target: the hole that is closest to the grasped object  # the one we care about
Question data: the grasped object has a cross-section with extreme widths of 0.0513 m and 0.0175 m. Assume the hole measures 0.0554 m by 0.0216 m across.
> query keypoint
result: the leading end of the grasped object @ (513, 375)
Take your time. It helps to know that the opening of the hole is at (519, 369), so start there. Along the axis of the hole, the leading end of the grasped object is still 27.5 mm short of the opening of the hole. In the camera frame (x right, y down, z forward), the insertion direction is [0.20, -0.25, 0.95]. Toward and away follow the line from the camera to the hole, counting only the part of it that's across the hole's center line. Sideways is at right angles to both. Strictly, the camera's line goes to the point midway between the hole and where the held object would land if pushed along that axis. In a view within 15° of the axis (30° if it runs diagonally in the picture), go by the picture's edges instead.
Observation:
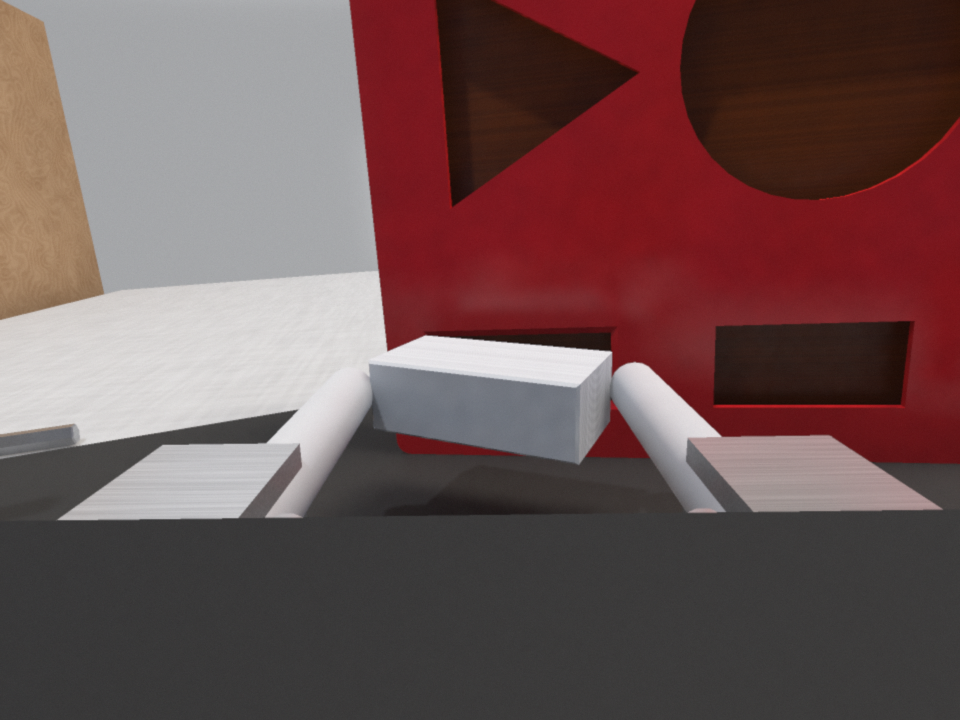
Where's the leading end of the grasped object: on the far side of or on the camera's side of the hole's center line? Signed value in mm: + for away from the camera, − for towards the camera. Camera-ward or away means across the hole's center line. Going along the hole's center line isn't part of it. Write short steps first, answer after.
Leading end at (513, 375), hole at (519, 369)
Gap along the axis ≈ 27.5 mm
Pushed straight in, it lands at (526, 350)
Its miss has a component of 20.6 px towards the camera
Scale that way ≈ 3.14 px/mm
Offset = 20.6 / 3.14 = 6.6 mm
Final answer: -6.6

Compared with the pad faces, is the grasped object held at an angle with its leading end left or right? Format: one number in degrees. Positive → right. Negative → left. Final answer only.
25

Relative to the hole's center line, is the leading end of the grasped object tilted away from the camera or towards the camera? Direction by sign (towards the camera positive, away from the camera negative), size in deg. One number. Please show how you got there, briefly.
Leading end at (513, 375)
20 mm back along its center line: (480, 399)
If it were straight, that would be at (501, 399)
The difference has a component of 10.2 px away from the camera
At about 4.07 px/mm, that's 10.2 / 4.07 = 2.5 mm
Its tail end leans asin(2.5 / 20) = 7° that way, so its leading end points towards the camera
Final answer: 7

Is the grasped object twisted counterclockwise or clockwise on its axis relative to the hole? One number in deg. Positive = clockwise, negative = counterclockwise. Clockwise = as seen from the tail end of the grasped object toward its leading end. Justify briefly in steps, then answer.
Across its leading end, its midline runs from (513, 345) to (513, 404)
Matched to the hole, that would run from (511, 345) to (515, 404)
So it's rolled about 3° clockwise
Final answer: 3

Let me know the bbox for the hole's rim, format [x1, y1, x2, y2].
[429, 333, 612, 403]

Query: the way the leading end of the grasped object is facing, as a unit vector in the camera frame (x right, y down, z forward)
[0.43, -0.25, 0.86]

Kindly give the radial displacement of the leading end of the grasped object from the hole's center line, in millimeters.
6.6
